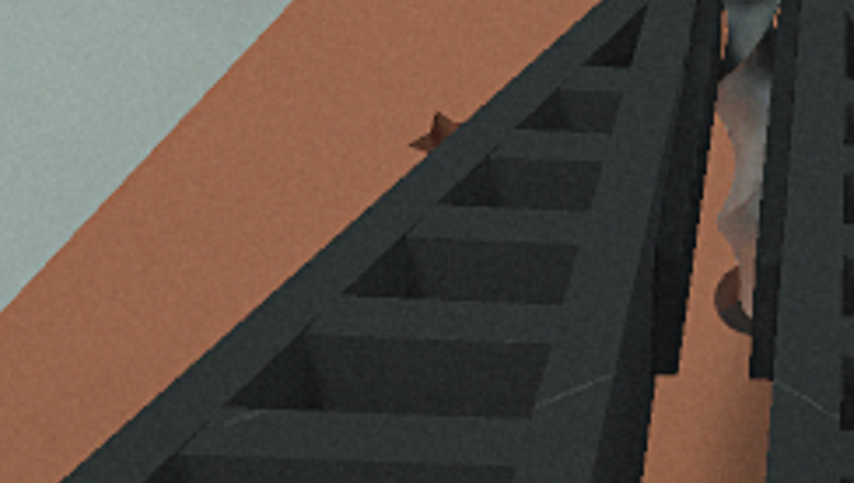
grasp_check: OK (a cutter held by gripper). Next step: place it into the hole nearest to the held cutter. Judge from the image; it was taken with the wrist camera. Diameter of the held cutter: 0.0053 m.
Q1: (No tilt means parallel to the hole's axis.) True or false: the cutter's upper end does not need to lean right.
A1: false
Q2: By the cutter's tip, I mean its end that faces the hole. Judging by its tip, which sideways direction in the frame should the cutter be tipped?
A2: Left
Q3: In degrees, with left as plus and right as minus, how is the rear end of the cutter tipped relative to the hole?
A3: +3°
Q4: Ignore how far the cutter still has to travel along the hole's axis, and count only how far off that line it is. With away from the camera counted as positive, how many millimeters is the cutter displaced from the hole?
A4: -3.7 mm
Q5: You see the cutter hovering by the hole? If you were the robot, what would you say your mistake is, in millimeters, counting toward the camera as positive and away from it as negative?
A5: +3.7 mm
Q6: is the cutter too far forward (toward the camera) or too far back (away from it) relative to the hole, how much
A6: too far forward, 3.7 mm
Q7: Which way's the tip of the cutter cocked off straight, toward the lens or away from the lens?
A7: Toward
